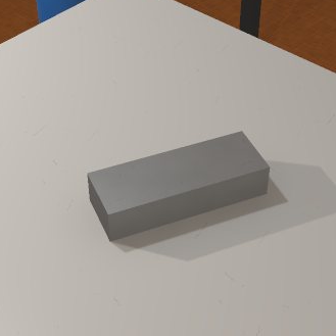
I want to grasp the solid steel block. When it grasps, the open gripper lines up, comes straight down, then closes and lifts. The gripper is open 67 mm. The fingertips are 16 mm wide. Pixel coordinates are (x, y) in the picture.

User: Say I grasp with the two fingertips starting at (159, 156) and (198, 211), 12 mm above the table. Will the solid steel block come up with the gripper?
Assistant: Yes
